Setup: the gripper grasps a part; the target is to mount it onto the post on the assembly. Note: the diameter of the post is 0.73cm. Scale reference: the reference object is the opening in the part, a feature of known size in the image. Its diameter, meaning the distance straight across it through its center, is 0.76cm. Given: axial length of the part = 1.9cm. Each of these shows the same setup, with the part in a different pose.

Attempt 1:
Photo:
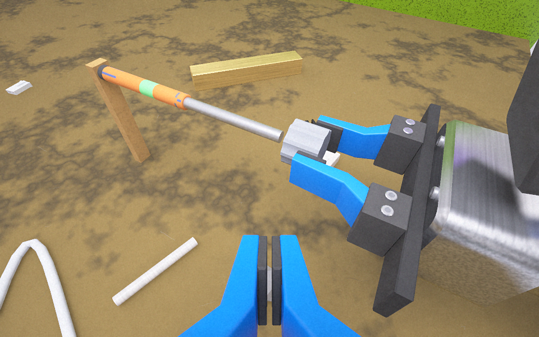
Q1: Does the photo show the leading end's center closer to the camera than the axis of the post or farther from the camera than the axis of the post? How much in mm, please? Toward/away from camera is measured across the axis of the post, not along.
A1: 0 mm

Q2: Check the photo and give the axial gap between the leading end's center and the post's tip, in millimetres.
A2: 6

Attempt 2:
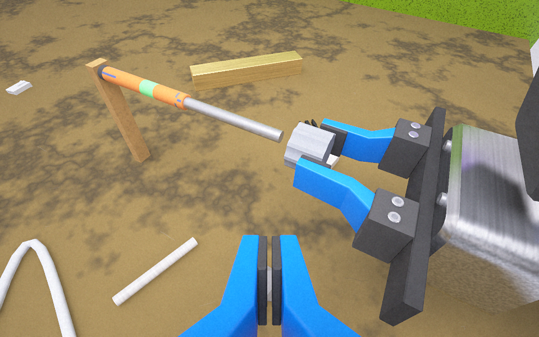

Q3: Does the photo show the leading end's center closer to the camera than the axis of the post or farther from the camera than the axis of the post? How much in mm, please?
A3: 1 mm closer

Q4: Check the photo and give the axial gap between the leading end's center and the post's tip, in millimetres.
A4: 8

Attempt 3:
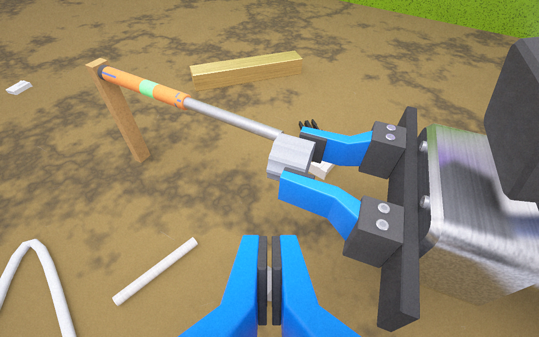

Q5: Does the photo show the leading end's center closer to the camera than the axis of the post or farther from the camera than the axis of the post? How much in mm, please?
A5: 6 mm closer

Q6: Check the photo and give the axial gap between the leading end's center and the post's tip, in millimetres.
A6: 2

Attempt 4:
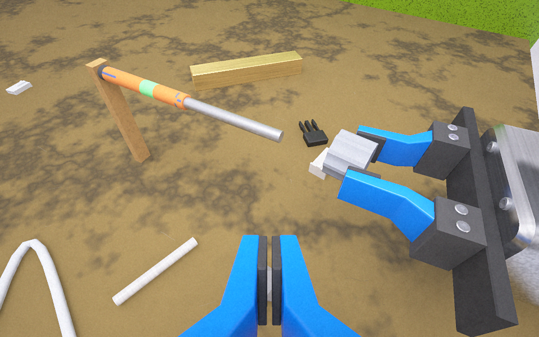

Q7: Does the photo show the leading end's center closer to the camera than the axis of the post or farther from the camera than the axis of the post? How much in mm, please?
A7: 3 mm farther

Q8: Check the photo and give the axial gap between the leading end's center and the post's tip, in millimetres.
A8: 29

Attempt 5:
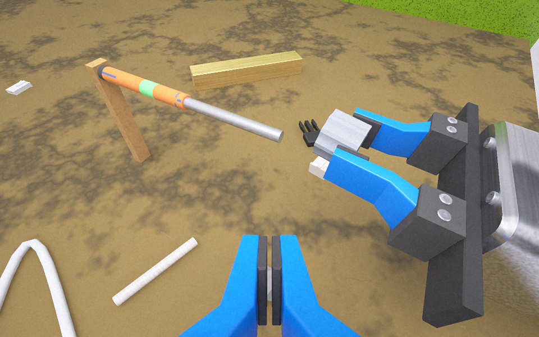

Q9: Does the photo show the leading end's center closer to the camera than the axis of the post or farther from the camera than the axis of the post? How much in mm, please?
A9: 3 mm closer

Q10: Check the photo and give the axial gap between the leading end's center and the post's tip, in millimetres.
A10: 22

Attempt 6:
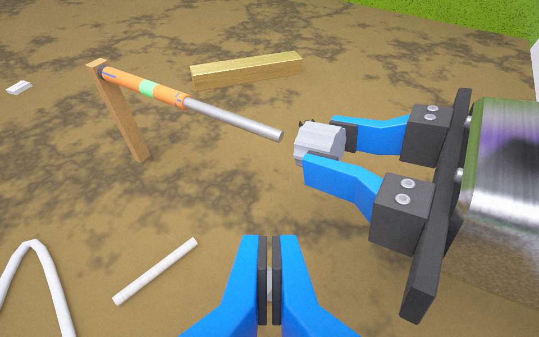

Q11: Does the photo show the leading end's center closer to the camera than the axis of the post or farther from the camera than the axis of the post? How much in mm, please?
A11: 1 mm farther

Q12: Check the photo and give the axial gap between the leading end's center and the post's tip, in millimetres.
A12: 14

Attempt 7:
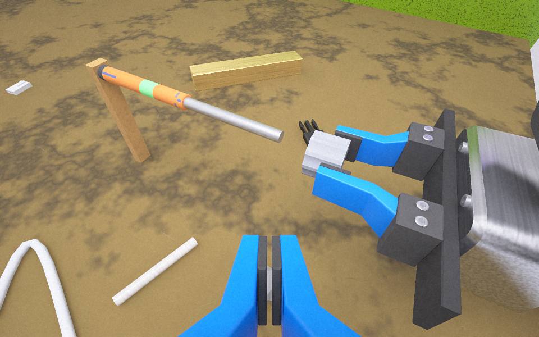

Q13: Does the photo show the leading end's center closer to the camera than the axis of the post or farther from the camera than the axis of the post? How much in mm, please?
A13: 3 mm farther

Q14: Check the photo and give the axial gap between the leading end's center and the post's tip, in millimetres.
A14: 17

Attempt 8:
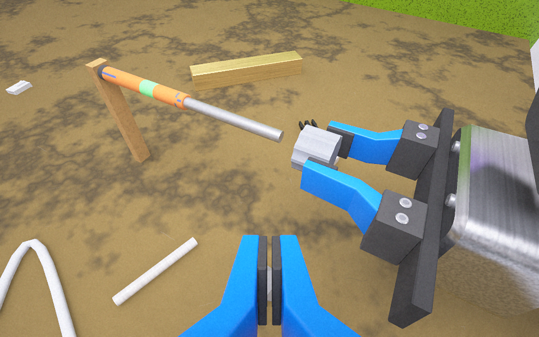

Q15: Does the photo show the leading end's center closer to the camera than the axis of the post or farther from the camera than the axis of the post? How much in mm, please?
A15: 1 mm farther

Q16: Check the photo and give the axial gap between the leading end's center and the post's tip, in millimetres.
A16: 12
